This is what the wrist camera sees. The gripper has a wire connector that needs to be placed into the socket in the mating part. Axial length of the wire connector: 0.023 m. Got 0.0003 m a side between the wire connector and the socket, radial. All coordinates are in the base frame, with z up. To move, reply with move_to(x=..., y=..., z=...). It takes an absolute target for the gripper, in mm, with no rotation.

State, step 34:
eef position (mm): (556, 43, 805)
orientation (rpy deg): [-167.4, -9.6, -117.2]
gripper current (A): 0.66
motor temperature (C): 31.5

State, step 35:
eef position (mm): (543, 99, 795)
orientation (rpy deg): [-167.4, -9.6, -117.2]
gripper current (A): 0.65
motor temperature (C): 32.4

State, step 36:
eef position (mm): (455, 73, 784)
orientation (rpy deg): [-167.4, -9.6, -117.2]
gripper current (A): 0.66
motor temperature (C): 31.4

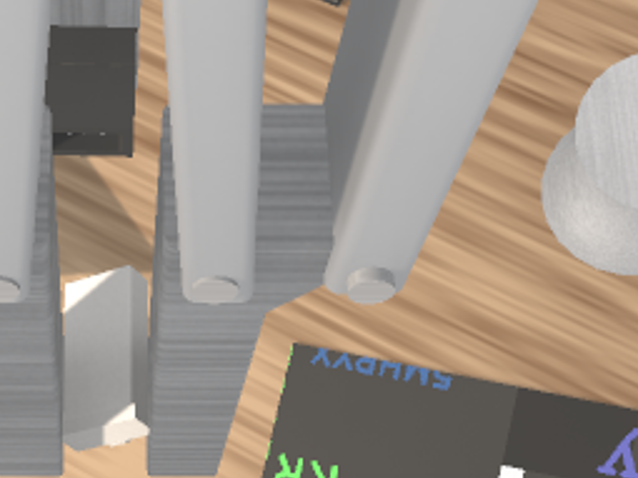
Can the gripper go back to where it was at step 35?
move_to(x=543, y=99, z=795)
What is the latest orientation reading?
[-167.4, -9.6, -117.2]
